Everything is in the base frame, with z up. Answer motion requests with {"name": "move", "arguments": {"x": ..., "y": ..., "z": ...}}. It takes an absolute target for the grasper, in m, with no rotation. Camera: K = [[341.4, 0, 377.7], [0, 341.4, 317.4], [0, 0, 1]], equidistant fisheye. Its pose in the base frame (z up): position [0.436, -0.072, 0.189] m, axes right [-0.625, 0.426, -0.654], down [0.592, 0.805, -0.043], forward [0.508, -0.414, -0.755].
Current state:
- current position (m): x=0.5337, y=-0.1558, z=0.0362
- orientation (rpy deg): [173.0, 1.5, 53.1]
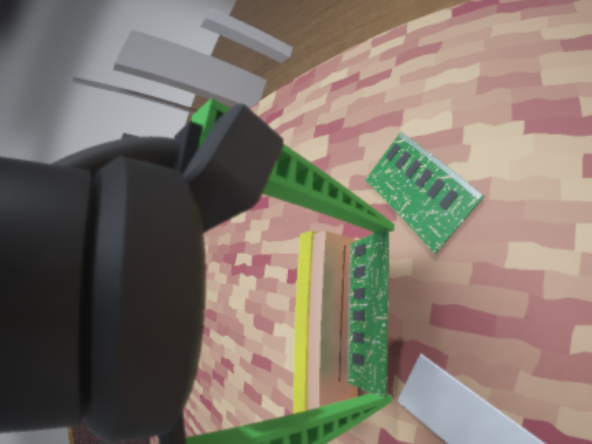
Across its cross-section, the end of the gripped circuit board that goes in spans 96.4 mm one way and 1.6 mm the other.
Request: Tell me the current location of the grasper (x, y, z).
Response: x=0.5337, y=-0.1558, z=0.0362
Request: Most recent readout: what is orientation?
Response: [173.0, 1.5, 53.1]
